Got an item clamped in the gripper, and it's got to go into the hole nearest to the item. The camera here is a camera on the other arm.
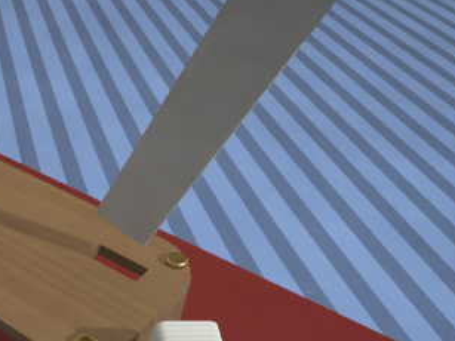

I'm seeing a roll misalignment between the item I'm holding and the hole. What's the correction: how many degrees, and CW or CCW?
11° CW
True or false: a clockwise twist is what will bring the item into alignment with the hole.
True
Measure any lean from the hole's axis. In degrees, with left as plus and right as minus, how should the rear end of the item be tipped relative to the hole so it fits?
+18°
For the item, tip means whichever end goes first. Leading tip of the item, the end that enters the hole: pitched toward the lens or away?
Away
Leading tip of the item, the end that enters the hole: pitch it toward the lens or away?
Toward the lens
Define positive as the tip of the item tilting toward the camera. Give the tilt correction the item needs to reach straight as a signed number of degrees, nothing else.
11
